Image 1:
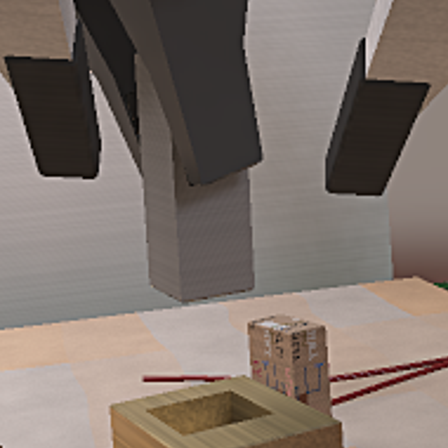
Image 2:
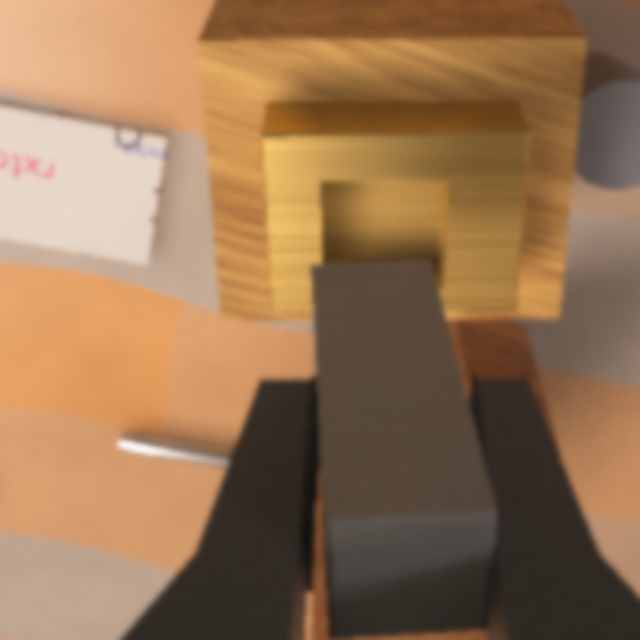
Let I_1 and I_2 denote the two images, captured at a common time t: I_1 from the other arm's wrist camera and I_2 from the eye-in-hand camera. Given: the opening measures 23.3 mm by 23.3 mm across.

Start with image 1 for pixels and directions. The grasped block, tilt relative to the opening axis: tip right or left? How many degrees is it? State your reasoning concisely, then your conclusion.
Tip at x=201, y=289
20 mm back along its center line: x=196, y=206
If it were straight, that would be at x=194, y=206
The difference has a component of 1.8 px right
At about 4.24 px/mm, that's 1.8 / 4.24 = 0.4 mm
Its back end leans asin(0.4 / 20) = 1° that way, so its tip points left
Answer: Left, 1°
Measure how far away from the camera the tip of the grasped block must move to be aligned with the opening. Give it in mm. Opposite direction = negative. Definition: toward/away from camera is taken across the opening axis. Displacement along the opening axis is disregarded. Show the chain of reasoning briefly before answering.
Image 1: tip at x=201, y=289, opening at x=208, y=411
Image 2: tip at x=370, y=310, opening at x=383, y=236
Let g be the gap along the axis, d the offset away from image 1's camera, and s the offset to the right in image 1
s ≈ 0.7 mm
In image 1 it looks 28.5 mm out along the axis: 0.95 g + 0.31 d = 28.5
In image 2 it looks -2.8 mm across the axis (right is positive): -0.89 d + 0.46 s = -2.8
Solving: g = 28.9 mm, d = 3.5 mm
Answer: -3.5
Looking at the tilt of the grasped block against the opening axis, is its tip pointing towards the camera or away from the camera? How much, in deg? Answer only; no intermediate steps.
Away, 3°
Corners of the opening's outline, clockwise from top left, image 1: x=144, y=410, x=230, y=390, x=274, y=413, x=183, y=435
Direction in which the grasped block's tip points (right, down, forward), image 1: [0.05, 0.99, 0.15]
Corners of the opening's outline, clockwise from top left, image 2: x=320, y=181, x=447, y=180, x=443, y=289, x=323, y=290
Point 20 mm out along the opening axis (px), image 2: x=387, y=292
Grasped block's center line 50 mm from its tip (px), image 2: x=403, y=536
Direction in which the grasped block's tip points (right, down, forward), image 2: [-0.08, -0.47, 0.88]
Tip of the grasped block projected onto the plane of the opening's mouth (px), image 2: x=368, y=227
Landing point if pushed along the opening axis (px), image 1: x=211, y=406
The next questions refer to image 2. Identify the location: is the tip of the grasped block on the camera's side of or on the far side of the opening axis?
Camera's side
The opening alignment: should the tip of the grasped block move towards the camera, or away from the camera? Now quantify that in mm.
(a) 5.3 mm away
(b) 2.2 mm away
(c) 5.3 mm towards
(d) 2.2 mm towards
b
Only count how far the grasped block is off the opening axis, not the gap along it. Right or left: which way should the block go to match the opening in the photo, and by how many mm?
Right, 2.9 mm
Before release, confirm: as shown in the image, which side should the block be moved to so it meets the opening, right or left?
Right
